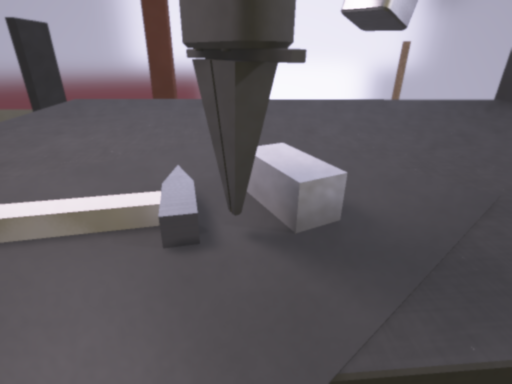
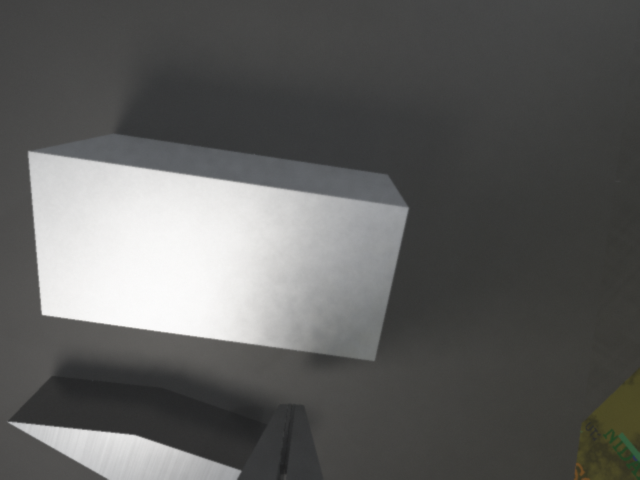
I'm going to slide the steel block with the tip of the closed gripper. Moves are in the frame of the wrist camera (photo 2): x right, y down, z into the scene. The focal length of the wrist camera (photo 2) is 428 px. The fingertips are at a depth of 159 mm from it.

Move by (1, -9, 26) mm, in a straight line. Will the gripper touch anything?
Yes.

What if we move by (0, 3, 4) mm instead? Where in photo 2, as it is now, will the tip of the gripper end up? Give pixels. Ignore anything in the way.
(292, 411)
